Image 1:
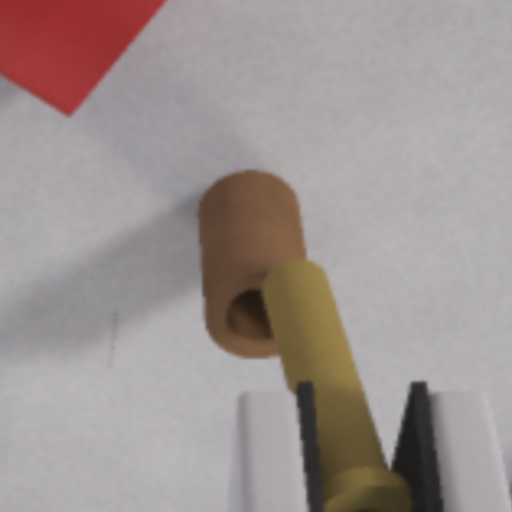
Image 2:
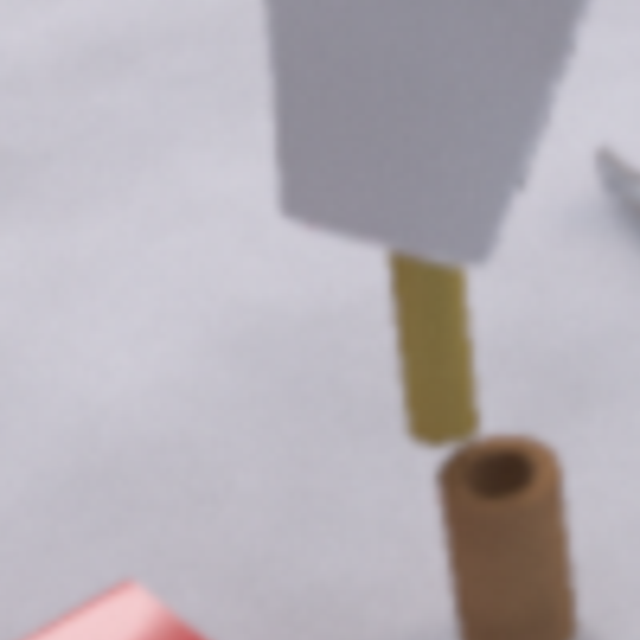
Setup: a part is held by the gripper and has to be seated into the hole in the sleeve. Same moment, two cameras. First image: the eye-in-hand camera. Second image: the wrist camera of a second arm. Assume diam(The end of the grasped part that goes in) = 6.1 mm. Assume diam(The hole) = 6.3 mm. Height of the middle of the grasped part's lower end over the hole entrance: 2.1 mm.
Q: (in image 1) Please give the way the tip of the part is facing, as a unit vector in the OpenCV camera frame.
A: [-0.08, -0.64, 0.76]
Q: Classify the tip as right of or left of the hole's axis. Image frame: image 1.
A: right
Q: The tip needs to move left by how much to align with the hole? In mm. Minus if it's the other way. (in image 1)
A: 3.6
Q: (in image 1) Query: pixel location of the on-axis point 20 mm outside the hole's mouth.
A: (274, 461)
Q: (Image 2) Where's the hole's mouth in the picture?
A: (498, 471)
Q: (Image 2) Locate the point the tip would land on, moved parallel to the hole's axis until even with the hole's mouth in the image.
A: (446, 448)
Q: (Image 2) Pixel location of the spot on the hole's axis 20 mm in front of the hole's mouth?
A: (473, 267)
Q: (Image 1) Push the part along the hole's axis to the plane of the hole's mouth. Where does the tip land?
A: (293, 272)
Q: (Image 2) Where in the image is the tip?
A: (443, 427)
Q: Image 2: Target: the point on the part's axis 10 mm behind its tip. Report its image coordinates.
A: (432, 322)
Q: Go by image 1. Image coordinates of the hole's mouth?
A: (259, 316)
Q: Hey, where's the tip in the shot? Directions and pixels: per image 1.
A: (295, 286)
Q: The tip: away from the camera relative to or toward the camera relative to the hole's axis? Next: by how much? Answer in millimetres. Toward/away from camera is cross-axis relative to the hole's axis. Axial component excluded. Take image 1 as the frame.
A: 4.7 mm toward
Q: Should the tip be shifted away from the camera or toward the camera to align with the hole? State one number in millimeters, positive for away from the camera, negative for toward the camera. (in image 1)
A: 4.7
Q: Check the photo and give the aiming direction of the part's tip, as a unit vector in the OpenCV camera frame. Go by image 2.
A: [0.03, 0.90, 0.44]
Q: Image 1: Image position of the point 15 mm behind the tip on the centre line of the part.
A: (326, 393)
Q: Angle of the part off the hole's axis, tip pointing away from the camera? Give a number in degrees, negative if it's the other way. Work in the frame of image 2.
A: -5
